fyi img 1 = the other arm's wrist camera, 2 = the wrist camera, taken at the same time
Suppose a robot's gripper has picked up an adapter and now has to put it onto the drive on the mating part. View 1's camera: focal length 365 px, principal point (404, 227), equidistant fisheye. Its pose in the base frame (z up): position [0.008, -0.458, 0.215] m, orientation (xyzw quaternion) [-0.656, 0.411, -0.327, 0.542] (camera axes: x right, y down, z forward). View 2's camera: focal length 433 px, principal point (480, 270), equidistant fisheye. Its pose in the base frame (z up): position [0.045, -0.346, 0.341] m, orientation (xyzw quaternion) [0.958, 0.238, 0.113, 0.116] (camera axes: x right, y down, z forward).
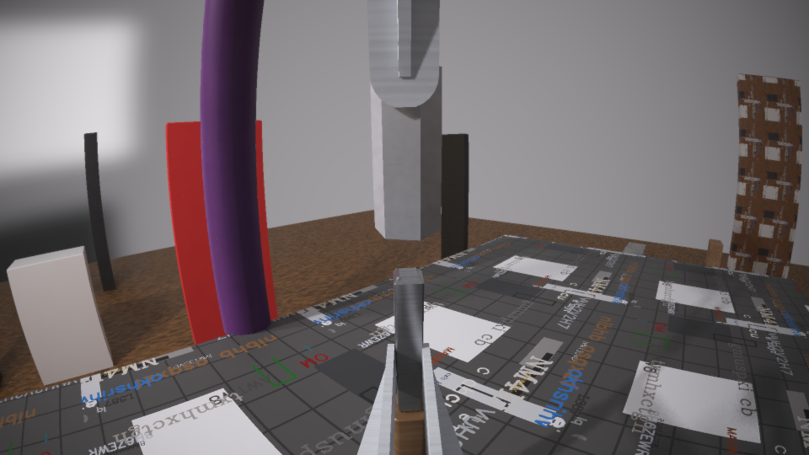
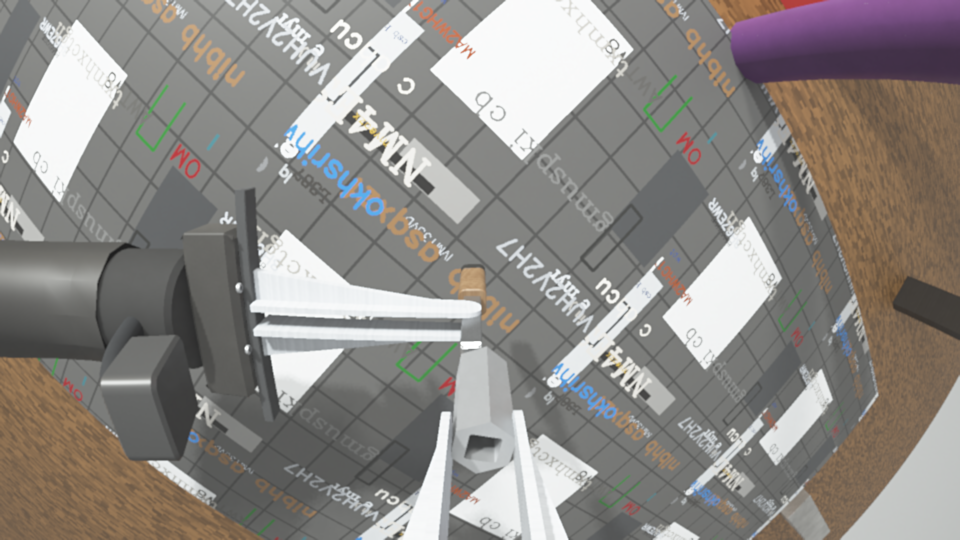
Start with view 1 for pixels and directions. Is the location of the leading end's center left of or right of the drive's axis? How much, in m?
left, 0.0001 m
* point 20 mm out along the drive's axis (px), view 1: (407, 212)
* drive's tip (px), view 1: (408, 271)
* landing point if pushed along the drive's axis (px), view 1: (407, 266)
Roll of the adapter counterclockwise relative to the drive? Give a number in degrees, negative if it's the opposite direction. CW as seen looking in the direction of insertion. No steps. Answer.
-13
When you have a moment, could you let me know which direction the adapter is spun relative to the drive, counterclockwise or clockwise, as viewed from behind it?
Clockwise
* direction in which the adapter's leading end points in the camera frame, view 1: [0.01, 0.94, 0.35]
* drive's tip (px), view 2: (471, 354)
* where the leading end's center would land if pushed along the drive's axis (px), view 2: (481, 354)
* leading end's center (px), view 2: (481, 369)
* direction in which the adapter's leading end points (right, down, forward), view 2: [-0.01, -0.28, 0.96]
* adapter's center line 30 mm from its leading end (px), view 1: (406, 134)
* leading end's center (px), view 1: (407, 229)
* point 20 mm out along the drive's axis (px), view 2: (470, 377)
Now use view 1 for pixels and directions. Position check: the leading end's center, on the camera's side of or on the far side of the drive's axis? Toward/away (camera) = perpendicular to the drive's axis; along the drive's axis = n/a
far side
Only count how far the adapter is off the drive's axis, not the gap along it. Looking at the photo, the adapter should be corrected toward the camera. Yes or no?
Yes
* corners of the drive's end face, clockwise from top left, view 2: (461, 346), (480, 345), (480, 362), (462, 362)
